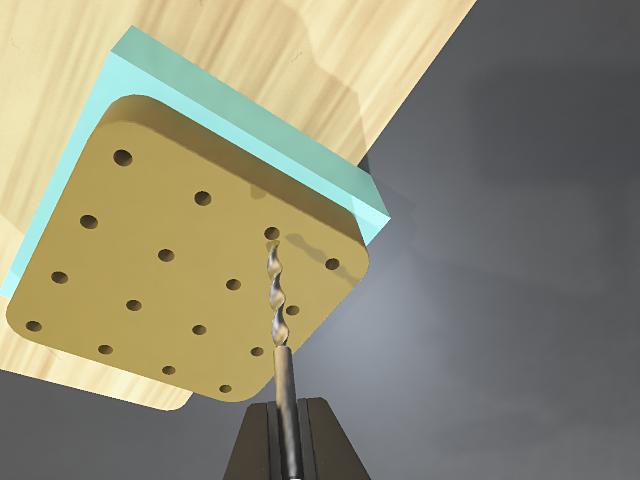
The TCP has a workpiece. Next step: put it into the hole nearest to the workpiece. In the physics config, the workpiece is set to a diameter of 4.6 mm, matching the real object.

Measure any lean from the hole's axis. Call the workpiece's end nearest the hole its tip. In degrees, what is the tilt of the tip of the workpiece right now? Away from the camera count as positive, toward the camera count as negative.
-7.9°
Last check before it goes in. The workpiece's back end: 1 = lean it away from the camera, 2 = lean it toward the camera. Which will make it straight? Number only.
2
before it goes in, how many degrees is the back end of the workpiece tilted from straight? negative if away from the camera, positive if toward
-7.9°
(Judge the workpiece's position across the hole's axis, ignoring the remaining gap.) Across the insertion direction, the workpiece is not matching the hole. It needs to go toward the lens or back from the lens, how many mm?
Back from the lens, 3 mm.
